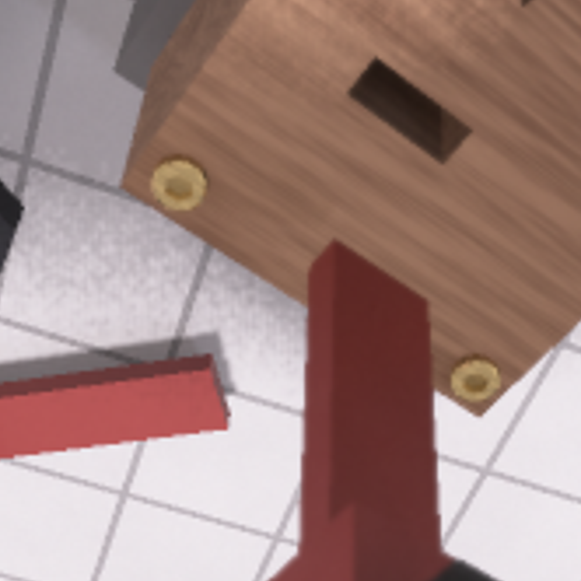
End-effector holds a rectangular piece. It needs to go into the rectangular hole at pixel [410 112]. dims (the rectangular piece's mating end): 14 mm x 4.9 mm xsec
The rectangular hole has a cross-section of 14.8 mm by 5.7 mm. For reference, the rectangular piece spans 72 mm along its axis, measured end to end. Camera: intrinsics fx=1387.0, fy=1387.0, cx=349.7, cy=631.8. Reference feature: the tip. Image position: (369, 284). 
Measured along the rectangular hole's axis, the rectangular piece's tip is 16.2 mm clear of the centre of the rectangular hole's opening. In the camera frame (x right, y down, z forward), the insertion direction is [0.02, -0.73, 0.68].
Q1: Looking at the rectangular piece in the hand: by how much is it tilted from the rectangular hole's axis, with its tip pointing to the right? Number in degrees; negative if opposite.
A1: -1

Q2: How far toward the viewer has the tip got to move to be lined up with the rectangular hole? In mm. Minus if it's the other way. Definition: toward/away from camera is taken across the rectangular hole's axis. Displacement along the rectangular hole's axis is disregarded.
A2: 13.0

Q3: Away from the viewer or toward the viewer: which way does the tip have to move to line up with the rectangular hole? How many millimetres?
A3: 13.0 mm toward

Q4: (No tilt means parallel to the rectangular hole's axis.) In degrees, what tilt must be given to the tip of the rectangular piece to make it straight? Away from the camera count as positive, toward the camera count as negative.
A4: +2°

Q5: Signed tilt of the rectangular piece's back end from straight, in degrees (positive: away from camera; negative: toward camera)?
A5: +2°
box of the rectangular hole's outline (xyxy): [345, 56, 473, 165]
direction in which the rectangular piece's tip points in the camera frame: [0.00, -0.76, 0.65]
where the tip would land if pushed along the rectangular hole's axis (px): (371, 211)
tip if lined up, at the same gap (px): (411, 182)
